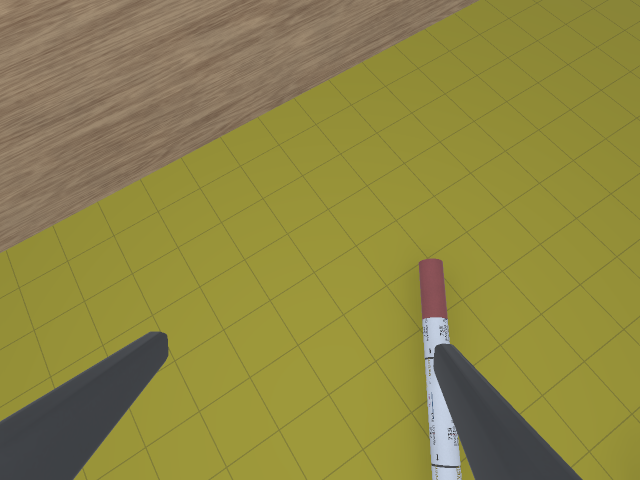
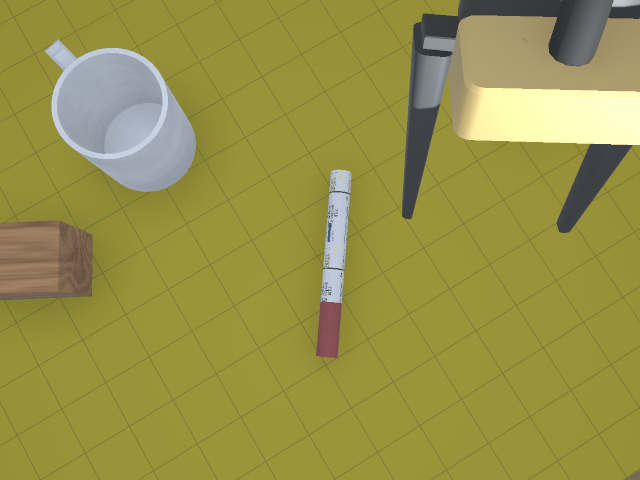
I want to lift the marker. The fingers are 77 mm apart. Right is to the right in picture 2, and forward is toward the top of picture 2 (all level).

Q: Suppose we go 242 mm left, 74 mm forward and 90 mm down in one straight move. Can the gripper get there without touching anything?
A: No.
